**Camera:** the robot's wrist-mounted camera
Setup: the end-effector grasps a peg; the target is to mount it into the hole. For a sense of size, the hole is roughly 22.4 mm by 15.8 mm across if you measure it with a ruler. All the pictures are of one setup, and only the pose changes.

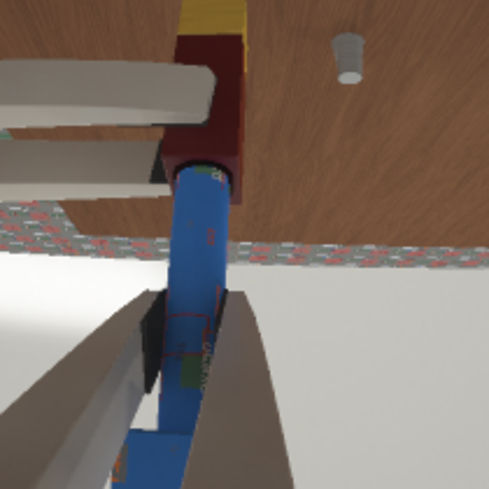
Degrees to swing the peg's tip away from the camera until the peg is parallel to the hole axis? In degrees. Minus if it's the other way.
0
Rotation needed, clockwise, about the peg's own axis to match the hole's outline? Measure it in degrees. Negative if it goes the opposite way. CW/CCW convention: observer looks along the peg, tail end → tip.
0
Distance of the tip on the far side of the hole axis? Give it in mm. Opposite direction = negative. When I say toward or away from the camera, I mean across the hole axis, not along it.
0.0
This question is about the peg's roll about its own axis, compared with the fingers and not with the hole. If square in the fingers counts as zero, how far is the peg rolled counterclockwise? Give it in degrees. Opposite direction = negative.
0
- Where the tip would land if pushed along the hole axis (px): (203, 182)
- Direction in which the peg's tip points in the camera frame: [0.01, -0.87, 0.49]

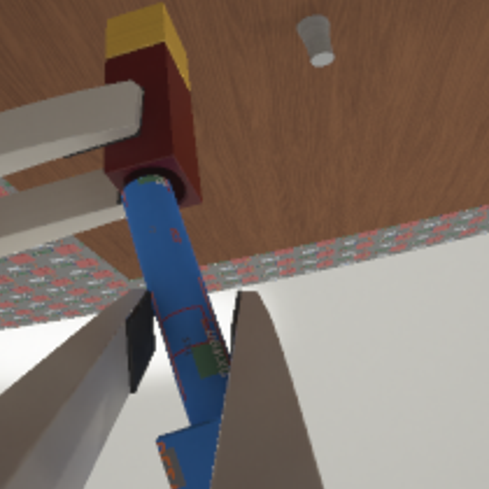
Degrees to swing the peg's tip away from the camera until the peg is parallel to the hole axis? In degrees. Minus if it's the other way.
-4
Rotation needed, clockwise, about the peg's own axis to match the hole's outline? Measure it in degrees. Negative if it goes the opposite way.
-12
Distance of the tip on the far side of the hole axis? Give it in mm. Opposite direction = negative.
-0.1
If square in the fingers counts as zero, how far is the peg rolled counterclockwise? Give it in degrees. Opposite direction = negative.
1
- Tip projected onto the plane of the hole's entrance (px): (147, 190)
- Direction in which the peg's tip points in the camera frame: [-0.35, -0.78, 0.53]

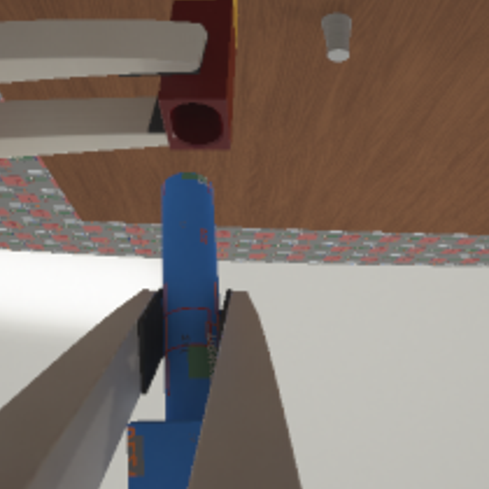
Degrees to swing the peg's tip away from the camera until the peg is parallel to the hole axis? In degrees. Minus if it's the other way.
-8
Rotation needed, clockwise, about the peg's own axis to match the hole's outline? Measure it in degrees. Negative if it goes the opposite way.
-5
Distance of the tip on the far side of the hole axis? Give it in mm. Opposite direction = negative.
-1.7
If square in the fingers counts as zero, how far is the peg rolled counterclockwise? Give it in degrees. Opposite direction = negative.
-4
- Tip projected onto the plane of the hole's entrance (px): (193, 123)
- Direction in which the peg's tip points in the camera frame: [-0.10, -0.80, 0.59]

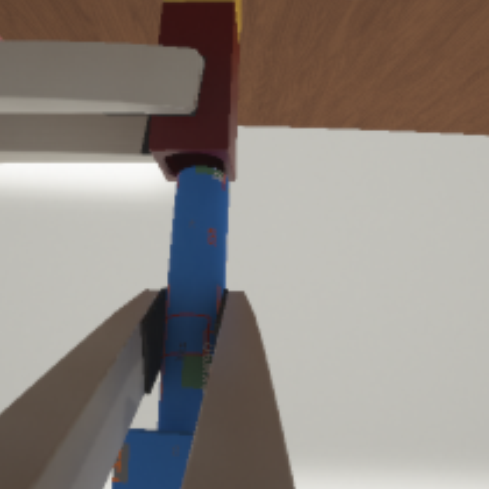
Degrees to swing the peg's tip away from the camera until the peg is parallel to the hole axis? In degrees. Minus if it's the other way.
-14
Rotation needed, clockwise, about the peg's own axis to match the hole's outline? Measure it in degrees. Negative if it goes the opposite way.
-2
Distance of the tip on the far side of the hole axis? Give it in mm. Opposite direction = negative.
6.3
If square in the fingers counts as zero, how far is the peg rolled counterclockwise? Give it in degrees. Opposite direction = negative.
-2
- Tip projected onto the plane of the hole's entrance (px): (203, 175)
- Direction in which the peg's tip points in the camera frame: [0.01, -0.87, 0.49]

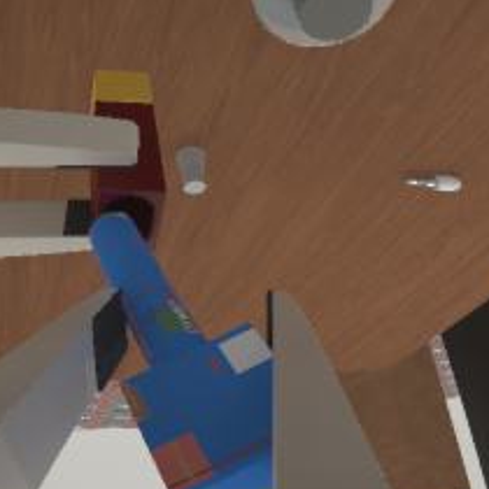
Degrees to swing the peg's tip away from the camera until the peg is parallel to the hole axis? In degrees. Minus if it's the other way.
-18
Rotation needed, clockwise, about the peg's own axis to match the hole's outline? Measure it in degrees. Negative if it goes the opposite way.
20
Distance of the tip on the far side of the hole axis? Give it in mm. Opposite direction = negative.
3.1
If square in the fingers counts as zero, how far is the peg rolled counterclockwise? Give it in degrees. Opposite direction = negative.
11
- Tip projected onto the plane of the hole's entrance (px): (113, 231)
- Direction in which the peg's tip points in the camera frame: [-0.46, -0.43, 0.78]

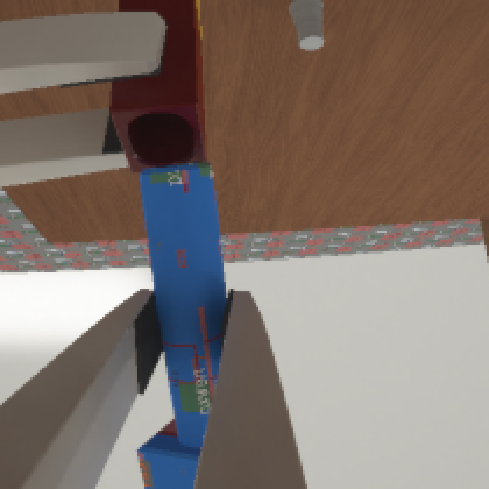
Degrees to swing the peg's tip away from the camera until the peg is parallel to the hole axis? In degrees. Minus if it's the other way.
34
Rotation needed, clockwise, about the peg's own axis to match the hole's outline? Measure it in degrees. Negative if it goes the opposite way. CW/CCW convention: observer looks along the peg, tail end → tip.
26
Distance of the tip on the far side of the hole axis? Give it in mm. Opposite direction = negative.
0.8
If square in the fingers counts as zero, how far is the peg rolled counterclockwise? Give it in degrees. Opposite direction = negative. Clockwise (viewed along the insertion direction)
22
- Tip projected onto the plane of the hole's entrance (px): (175, 143)
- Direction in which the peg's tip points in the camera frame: [-0.10, -0.99, -0.10]

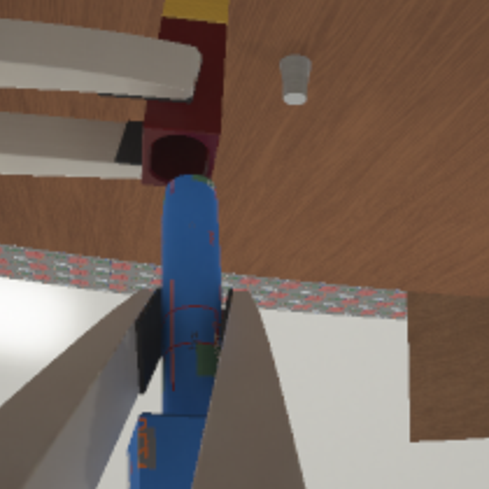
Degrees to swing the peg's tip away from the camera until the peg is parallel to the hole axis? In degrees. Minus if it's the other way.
-6
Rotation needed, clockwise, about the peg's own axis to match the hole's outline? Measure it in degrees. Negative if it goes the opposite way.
-7
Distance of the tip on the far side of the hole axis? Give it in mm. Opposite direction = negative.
11.4
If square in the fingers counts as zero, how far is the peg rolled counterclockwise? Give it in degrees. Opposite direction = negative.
-17
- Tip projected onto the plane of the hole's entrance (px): (189, 185)
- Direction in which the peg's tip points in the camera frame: [-0.09, -0.78, 0.62]

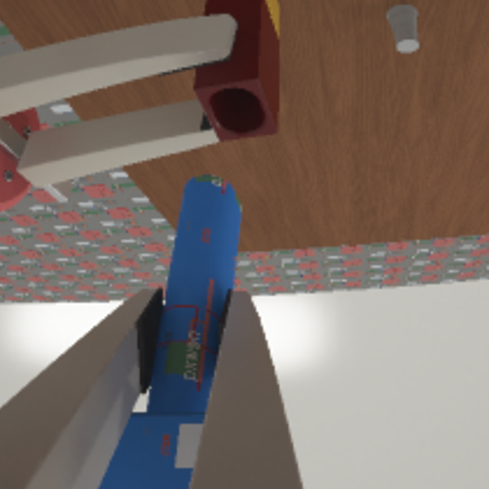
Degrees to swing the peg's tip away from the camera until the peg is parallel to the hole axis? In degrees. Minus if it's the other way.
-6
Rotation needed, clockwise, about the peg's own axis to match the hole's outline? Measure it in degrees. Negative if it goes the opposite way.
3
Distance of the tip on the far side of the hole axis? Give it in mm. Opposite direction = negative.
2.1
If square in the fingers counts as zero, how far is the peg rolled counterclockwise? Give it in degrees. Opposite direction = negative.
17
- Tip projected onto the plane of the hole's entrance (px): (220, 115)
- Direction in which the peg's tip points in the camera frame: [0.06, -0.77, 0.63]
